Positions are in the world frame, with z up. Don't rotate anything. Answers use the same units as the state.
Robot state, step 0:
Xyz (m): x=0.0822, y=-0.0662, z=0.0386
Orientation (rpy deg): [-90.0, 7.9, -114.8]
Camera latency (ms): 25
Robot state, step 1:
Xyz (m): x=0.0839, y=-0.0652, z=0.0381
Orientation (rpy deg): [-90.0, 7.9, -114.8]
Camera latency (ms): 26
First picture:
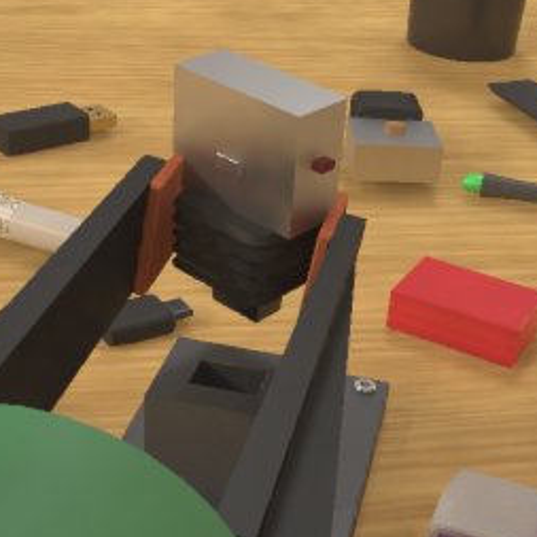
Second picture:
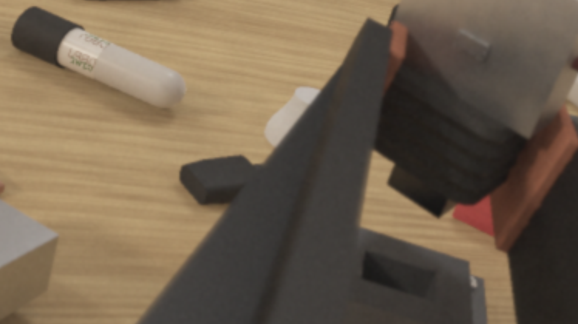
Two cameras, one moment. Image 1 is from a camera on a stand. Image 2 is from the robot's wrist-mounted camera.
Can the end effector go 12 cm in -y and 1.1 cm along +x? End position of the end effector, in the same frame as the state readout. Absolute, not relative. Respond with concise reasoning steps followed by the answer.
Now at x=0.0839, y=-0.0652, z=0.0381
Move by x=0.0110, y=-0.1200, z=0.0000
x: 0.0839 + 0.0110 = 0.0949
y: -0.0652 - 0.1200 = -0.1852
z: 0.0381 + 0.0000 = 0.0381
Final answer: x=0.0949, y=-0.1852, z=0.0381
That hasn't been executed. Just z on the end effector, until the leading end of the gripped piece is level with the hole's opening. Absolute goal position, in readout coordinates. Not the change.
x=0.0839, y=-0.0652, z=0.0283
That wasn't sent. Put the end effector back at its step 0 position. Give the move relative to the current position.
x=-0.0017, y=-0.0010, z=0.0005
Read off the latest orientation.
[-90.0, 7.9, -114.8]
